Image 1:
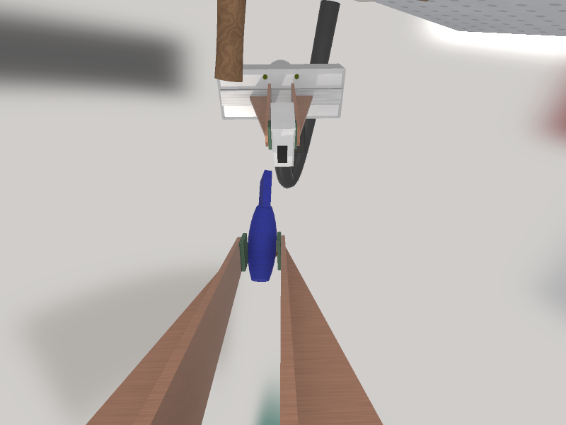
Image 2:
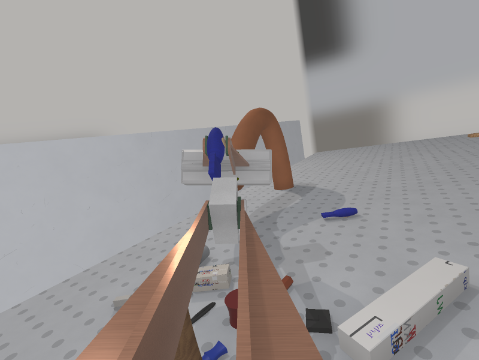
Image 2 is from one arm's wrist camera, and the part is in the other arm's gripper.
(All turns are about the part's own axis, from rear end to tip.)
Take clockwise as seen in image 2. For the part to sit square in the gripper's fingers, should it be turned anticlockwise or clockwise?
clockwise
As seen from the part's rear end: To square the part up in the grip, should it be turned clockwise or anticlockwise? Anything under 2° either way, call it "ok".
anticlockwise
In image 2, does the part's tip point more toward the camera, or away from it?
toward
